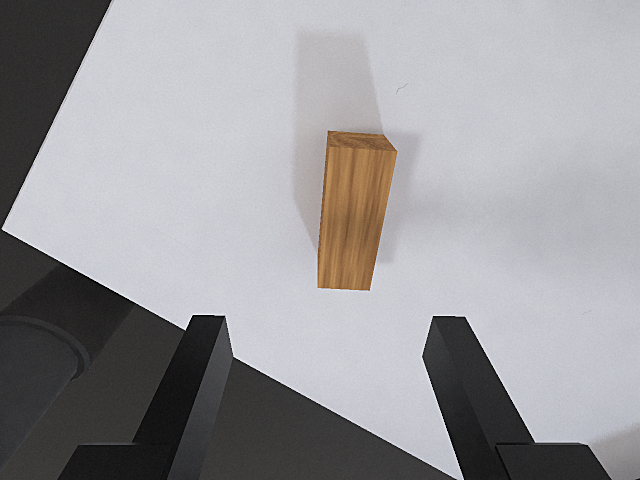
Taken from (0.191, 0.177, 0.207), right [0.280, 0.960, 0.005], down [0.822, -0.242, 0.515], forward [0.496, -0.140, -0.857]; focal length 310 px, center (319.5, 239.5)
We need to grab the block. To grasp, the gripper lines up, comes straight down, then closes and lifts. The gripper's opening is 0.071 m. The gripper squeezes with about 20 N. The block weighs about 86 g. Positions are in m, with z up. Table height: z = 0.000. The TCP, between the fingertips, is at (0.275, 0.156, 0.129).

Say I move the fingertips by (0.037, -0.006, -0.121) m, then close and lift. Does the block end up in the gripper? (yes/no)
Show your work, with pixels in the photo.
Open fingertips: (282, 245) and (376, 245)
Their height above the table: 0.009 m
Way in: clear.
The fingers overlap it by 0.031 m from their tips.
Width at the pads: 0.039 m
Once gripped, the pads press on it about 5° from head-on.
Weight: about 86 g
Center of mass: (349, 213), 0.033 m horizontally from the middle of where it's gripped
The pads can hold that.
Answer: yes
